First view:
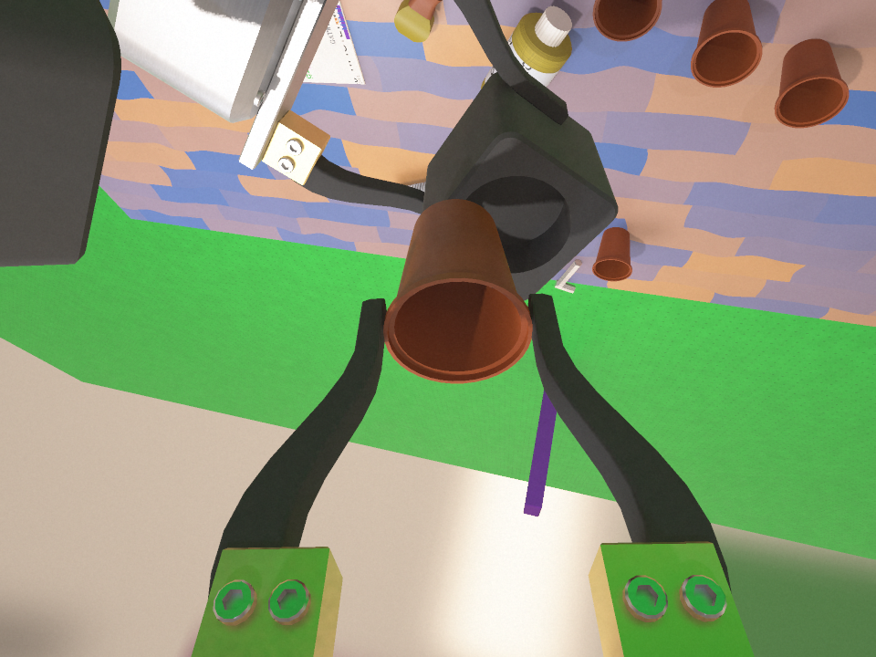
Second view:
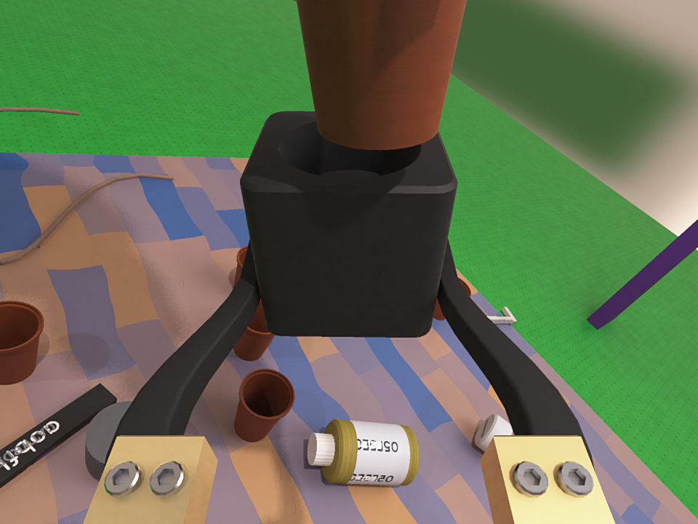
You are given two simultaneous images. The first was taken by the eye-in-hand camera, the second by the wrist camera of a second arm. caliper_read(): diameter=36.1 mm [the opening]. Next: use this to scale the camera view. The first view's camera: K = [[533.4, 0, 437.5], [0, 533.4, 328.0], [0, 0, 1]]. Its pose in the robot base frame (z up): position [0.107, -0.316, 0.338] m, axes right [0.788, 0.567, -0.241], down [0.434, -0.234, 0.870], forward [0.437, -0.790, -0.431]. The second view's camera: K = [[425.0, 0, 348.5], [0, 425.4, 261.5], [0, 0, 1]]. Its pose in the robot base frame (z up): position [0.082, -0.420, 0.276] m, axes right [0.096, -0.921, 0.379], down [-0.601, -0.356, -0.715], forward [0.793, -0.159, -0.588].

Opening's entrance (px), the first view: (512, 228)
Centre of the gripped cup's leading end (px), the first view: (454, 235)
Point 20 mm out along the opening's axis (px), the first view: (516, 267)
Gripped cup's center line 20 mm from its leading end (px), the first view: (456, 279)
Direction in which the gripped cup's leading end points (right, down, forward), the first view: [0.01, -0.70, 0.71]
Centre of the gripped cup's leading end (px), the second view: (377, 125)
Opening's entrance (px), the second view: (350, 144)
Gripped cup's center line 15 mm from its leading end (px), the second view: (379, 44)
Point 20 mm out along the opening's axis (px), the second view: (350, 59)
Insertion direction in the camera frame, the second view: [0.00, 0.77, 0.64]
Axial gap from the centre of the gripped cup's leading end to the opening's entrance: 11.9 mm
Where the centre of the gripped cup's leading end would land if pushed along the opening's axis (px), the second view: (375, 178)
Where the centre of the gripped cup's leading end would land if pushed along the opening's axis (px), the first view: (455, 213)

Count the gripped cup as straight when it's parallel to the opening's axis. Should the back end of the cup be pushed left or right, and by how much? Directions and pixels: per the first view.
Left, 2°

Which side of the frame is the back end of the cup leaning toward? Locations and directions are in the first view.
Right

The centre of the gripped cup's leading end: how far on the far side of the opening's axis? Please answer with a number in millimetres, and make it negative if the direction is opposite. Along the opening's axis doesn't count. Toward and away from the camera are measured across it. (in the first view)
-6.5

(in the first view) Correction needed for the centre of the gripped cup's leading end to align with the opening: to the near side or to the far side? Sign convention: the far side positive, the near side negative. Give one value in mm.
6.5

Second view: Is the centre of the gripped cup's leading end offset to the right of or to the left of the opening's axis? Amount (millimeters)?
6.2 mm right

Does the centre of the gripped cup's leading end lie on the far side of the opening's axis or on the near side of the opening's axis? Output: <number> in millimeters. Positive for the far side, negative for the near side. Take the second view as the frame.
-17.6

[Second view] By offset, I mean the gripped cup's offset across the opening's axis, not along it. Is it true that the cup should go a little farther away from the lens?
Yes
